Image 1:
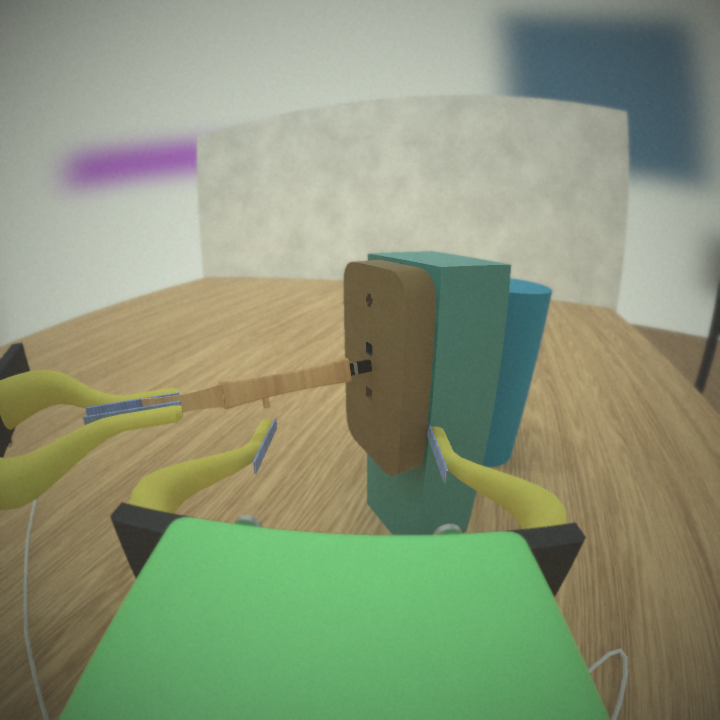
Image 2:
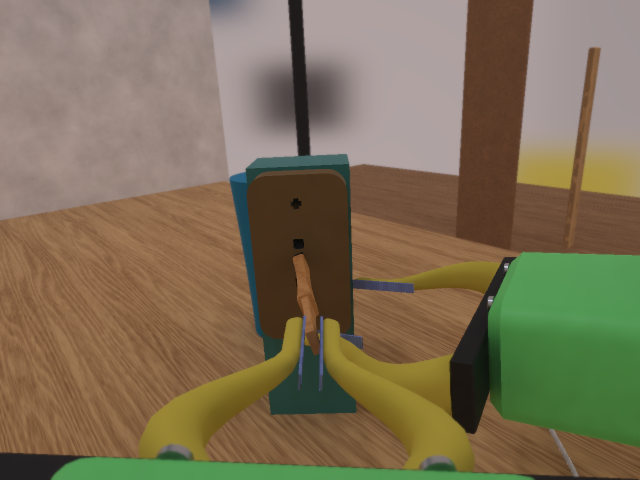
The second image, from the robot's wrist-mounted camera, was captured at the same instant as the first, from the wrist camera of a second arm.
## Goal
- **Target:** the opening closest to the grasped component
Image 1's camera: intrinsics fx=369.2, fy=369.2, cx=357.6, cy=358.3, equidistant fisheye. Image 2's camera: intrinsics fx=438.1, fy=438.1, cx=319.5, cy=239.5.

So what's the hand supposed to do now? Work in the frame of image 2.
Tilt the grasped component's rear end 6° left and 5° away from the camera, pivoting on its tip. Twist it 18° clockwise, as seen from its rear end. Shift the grasped component 2 mm left and 6 mm towards the camera. Then push it straight in.
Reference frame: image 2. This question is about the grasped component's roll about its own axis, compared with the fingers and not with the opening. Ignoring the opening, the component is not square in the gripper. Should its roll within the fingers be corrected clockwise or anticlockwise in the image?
Clockwise
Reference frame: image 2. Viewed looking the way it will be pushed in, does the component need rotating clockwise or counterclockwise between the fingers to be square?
clockwise
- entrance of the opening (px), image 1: (369, 349)
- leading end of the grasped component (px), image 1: (368, 365)
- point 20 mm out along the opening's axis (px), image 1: (317, 359)
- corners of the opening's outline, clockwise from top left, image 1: (366, 341), (372, 344), (372, 356), (366, 352)
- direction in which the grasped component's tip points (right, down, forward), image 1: [0.82, -0.16, 0.55]
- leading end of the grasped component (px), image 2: (300, 257)
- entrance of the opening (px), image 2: (298, 243)
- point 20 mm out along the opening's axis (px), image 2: (295, 260)
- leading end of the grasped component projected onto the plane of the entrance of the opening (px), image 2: (300, 257)
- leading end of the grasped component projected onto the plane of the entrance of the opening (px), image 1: (369, 365)
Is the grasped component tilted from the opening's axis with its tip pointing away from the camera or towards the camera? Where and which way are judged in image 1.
away
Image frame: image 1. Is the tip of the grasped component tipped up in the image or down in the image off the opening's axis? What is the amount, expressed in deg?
down, 1°
